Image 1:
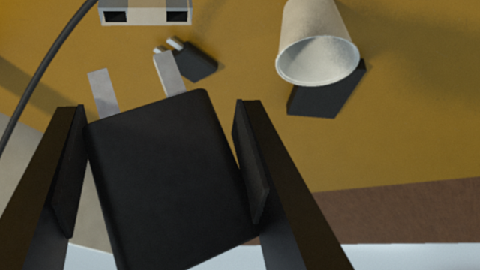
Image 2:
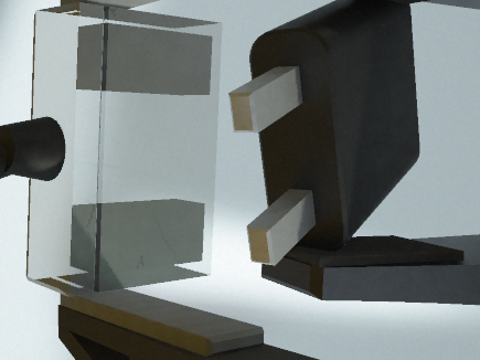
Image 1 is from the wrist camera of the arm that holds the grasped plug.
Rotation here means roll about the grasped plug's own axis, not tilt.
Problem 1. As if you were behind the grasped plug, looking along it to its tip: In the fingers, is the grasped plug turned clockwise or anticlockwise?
Clockwise
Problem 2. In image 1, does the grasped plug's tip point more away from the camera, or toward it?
Away
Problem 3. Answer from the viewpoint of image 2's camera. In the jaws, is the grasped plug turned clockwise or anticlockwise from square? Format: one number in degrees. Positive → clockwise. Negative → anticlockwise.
-2
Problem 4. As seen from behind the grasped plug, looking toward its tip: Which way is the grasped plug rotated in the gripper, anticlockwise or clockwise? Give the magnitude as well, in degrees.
Clockwise, 2 deg
